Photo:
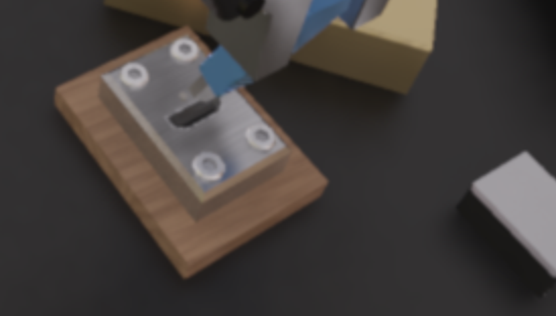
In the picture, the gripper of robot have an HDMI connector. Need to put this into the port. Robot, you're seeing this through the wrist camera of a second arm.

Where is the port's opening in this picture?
(196, 112)
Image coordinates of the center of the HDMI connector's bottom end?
(216, 85)
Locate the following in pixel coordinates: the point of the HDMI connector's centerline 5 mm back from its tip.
(226, 77)
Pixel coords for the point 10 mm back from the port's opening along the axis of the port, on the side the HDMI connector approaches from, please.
(204, 86)
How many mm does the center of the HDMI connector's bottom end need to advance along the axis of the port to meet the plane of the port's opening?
10.5 mm
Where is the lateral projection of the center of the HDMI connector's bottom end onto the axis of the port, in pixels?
(204, 85)
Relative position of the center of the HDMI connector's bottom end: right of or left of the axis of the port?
Right
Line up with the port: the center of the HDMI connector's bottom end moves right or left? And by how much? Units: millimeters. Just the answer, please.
Left, 2.5 mm
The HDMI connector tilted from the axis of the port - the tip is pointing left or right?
Left
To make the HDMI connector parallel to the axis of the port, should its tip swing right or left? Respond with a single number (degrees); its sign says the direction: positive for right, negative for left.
17
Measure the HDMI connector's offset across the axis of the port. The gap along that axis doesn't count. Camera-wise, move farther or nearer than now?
Nearer
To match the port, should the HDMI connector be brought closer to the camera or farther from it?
Closer
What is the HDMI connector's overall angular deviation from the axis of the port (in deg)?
19°
